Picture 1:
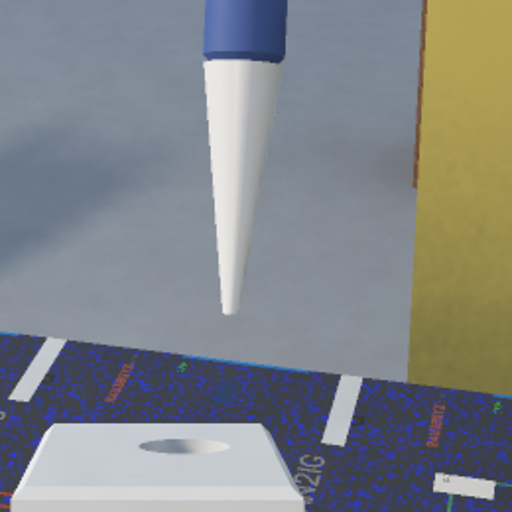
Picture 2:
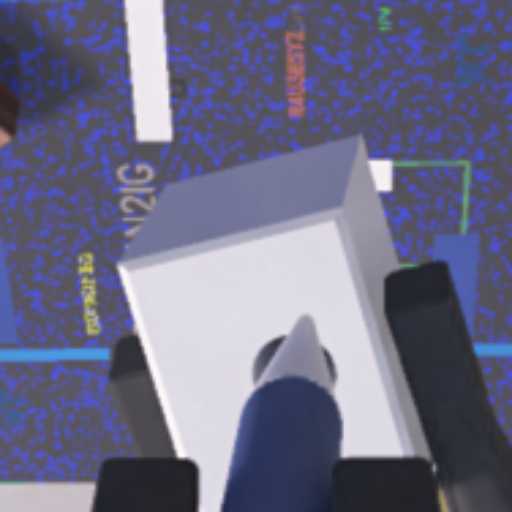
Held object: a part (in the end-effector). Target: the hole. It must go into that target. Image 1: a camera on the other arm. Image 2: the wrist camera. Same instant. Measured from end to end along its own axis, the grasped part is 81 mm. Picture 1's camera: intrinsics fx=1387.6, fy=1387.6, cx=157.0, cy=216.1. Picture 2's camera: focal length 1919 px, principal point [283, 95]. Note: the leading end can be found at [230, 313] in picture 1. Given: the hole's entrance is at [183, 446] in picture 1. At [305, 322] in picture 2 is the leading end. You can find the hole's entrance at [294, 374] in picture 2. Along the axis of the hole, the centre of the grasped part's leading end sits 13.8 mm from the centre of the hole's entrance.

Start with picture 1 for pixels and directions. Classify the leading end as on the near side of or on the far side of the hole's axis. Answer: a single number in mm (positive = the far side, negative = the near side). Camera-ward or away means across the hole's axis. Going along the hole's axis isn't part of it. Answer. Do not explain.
10.4
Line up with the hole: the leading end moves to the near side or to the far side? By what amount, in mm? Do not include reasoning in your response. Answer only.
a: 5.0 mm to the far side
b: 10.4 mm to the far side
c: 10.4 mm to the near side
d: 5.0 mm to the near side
c
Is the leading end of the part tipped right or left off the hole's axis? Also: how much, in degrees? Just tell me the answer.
Left, 3°
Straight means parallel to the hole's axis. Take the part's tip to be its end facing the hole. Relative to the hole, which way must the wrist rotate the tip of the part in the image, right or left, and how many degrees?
Right, 3 degrees
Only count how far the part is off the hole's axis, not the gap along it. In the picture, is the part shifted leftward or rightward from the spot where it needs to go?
It's shifted rightward.
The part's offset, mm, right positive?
5.3 mm
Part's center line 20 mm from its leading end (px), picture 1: [239, 143]
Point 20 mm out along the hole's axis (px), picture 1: [183, 264]
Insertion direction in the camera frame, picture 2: [0.10, -0.22, 0.97]
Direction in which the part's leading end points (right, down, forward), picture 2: [0.06, -0.20, 0.98]
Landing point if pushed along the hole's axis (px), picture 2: [317, 281]
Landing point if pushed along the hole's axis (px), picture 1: [230, 431]
